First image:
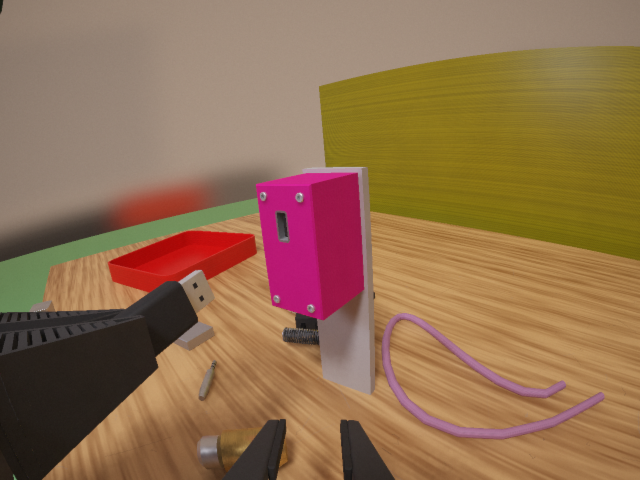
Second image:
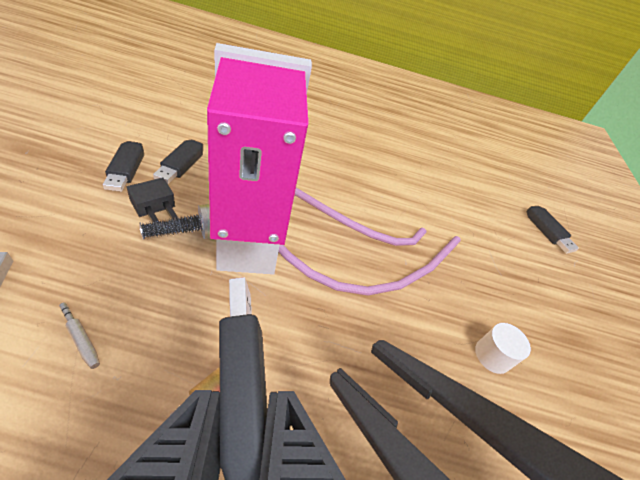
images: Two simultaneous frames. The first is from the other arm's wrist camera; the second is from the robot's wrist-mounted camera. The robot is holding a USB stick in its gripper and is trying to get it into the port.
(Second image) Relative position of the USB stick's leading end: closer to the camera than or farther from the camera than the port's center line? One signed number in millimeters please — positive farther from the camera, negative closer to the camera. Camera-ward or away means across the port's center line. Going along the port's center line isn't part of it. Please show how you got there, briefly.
The second image: tip at (240, 286), port at (250, 164)
The first image: tip at (205, 284), port at (282, 226)
Let g be the gap along the axis, d the offset away from the second image's camera, and s the offset to the right in the second image
s ≈ 0.8 mm
In the second image it looks 35.7 mm out along the axis: 0.61 g + 0.79 d = 35.7
In the first image it looks 9.7 mm across the axis (down is positive): 0.94 d + 0.35 s = 9.7
Solving: g = 45.5 mm, d = 10.0 mm
=> 10.0
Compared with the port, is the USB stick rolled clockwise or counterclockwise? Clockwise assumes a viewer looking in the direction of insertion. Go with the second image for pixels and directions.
Counterclockwise
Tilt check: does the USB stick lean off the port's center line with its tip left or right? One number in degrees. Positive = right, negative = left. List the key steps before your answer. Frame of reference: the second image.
Tip at (240, 286)
30 mm back along its center line: (244, 393)
If it were straight, that would be at (230, 389)
The difference has a component of 15.0 px right
At about 4.08 px/mm, that's 15.0 / 4.08 = 3.7 mm
Its tail end leans asin(3.7 / 30) = 7° that way, so its tip points left
=> -7
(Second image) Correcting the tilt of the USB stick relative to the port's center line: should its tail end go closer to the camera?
Yes
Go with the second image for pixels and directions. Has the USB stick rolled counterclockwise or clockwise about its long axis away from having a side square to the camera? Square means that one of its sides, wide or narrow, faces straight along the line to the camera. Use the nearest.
Counterclockwise
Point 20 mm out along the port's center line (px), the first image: (249, 239)
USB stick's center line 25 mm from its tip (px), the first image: (155, 321)
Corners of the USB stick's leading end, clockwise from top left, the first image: (195, 270), (202, 269), (215, 298), (208, 298)
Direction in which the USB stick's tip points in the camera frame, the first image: [0.47, -0.42, 0.78]
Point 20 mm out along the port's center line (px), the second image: (246, 203)
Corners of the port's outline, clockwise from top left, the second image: (243, 148), (258, 150), (256, 179), (242, 177)
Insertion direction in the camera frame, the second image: [-0.06, -0.75, 0.66]
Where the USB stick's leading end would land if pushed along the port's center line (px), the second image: (250, 186)
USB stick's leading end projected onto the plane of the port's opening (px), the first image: (285, 248)
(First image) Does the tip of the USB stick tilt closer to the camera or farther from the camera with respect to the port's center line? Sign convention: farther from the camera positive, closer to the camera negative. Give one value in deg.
3
